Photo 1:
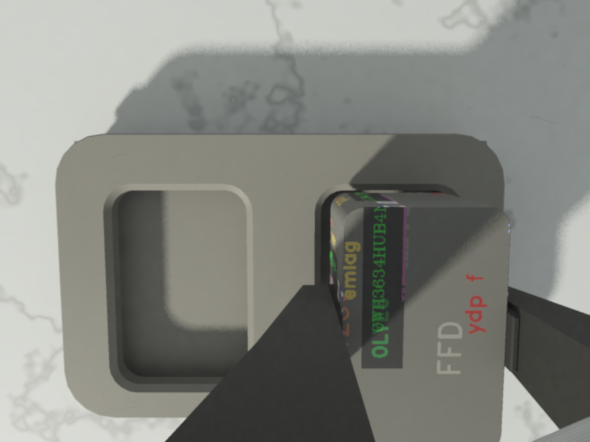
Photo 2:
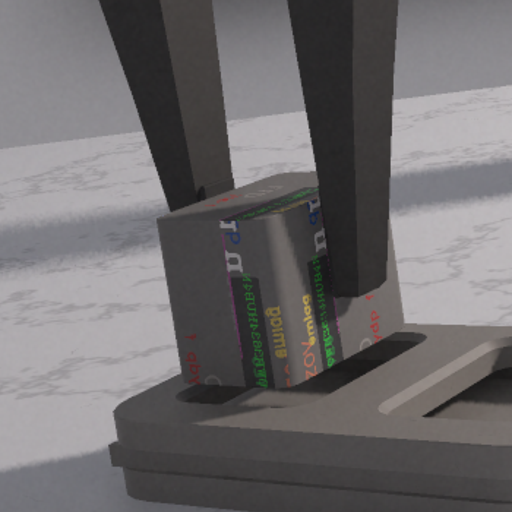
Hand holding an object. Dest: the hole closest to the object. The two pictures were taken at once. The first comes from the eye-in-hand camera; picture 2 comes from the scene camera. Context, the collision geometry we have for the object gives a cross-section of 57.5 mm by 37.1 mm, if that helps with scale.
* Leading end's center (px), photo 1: [391, 288]
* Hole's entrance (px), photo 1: [387, 290]
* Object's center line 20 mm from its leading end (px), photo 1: [404, 305]
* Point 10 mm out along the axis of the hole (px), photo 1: [393, 298]
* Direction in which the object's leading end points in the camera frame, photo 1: [0.00, -0.12, 0.99]
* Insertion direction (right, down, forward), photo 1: [0.00, -0.12, 0.99]
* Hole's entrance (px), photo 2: [304, 365]
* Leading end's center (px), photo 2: [296, 352]
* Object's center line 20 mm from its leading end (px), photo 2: [286, 280]
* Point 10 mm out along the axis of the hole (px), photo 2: [299, 330]
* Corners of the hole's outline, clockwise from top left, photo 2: [172, 398], [308, 330], [429, 334], [299, 406]
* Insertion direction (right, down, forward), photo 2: [0.13, 0.97, 0.19]
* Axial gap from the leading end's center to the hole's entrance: 4 mm
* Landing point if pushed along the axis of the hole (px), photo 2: [299, 367]
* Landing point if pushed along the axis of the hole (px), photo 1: [389, 285]

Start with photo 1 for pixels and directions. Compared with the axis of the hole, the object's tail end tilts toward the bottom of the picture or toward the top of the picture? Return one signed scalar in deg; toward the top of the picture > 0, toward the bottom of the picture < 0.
0

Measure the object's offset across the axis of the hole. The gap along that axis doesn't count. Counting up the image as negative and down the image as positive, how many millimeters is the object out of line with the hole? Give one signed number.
-2 mm
